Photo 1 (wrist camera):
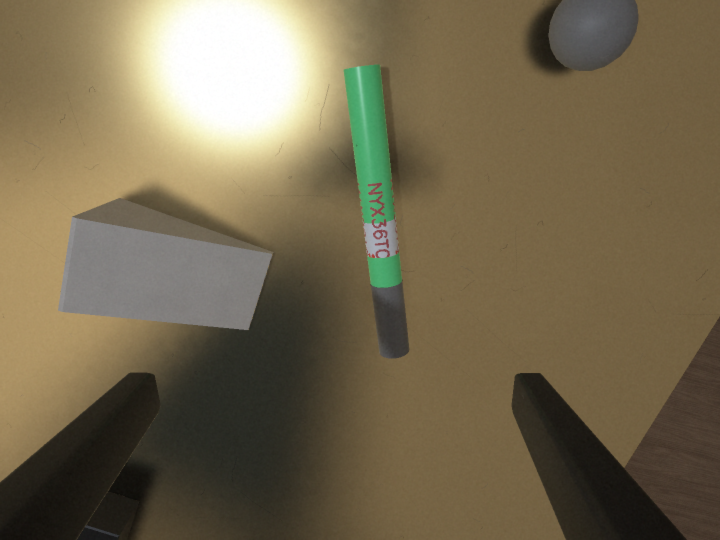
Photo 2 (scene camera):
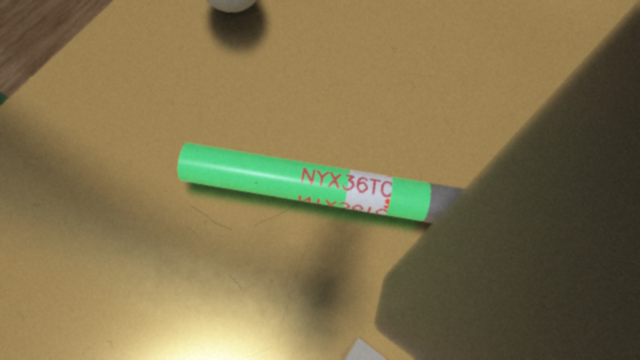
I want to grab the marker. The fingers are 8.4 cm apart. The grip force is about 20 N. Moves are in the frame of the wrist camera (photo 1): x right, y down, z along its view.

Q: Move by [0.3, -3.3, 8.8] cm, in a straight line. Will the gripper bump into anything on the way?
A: No.
